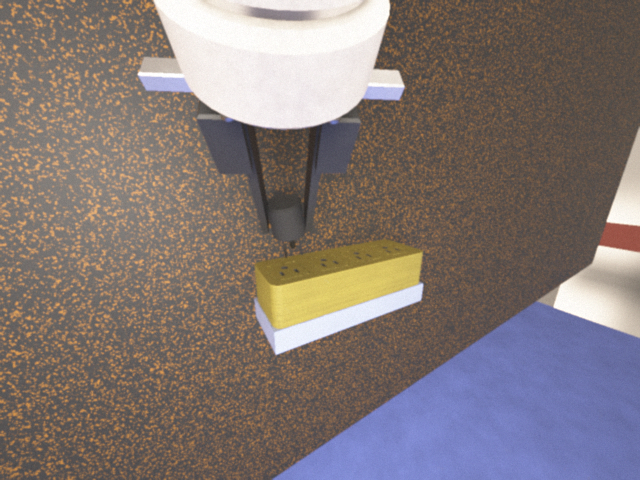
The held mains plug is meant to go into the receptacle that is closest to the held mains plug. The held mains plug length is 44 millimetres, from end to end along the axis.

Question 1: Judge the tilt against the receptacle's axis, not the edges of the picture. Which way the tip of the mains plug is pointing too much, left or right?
It points too much to the right.

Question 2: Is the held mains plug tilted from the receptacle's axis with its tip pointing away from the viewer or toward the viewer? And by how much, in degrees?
15° away

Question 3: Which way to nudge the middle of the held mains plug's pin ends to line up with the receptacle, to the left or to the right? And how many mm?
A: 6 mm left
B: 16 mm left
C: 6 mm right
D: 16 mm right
A

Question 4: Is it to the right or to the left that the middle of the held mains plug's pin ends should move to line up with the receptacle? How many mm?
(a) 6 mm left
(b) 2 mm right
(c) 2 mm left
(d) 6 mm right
a

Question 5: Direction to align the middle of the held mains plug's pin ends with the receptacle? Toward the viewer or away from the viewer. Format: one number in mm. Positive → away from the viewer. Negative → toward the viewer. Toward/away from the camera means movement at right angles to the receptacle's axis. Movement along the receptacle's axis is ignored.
-3

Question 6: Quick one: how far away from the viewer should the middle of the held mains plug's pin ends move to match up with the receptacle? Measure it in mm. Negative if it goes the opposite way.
-3

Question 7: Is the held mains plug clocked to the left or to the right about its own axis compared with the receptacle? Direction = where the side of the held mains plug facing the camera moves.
left
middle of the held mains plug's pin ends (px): [293, 251]
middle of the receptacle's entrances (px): [287, 270]
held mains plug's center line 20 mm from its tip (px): [289, 230]
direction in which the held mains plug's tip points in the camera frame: [0.12, 0.84, 0.53]
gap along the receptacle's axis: 15 mm
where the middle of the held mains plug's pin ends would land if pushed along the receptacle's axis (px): [294, 268]
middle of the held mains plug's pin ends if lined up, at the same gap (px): [286, 252]
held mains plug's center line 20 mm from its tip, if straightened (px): [292, 227]
